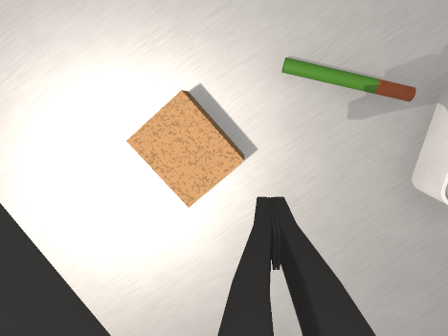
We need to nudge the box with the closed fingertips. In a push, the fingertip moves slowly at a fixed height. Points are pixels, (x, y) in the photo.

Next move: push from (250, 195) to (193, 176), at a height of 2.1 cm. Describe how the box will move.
It slides, and turns clockwise by about 20° (seen from above).
